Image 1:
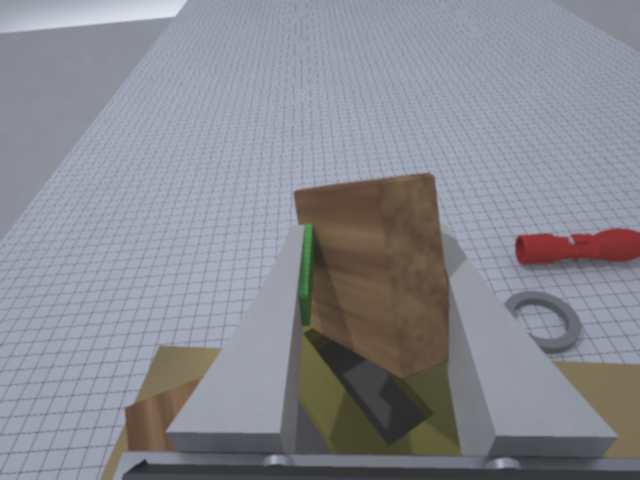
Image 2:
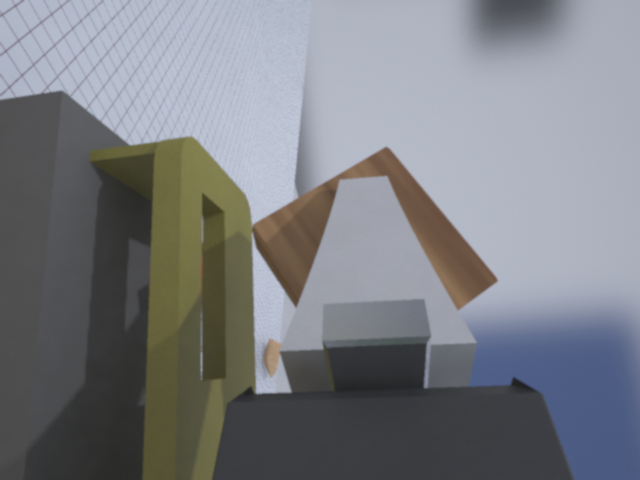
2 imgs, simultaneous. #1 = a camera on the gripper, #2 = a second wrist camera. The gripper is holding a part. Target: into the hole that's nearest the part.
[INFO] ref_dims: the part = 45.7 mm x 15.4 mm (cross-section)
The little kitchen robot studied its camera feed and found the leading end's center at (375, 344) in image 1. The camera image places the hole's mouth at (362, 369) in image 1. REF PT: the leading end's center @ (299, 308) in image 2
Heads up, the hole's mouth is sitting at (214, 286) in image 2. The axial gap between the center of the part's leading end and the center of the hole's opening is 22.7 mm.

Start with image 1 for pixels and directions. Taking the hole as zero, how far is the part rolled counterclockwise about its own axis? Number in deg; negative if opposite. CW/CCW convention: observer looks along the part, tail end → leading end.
-2.4

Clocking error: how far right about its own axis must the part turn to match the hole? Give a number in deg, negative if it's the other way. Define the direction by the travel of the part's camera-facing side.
2.4

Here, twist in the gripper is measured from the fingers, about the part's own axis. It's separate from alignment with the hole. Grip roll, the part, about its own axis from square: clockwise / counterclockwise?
counterclockwise

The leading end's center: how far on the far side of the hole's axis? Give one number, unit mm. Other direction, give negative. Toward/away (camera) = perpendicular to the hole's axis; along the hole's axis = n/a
-6.6

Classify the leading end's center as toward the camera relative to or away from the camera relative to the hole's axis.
toward

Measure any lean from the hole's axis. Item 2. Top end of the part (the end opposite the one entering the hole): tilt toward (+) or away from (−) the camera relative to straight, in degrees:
-32.7°

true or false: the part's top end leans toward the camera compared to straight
false

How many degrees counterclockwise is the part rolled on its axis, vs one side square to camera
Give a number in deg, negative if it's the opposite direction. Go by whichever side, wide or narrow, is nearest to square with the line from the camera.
29.9
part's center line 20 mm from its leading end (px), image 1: (365, 272)
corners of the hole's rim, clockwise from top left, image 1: (302, 333), (342, 311), (434, 413), (388, 446)
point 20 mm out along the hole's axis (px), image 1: (361, 330)
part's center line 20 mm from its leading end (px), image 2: (363, 266)
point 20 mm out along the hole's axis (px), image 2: (288, 279)
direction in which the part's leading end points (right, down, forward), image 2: [-0.82, 0.51, -0.25]
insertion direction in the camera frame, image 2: [-0.99, 0.10, 0.12]
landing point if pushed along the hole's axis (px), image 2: (213, 315)
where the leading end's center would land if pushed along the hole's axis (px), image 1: (375, 388)
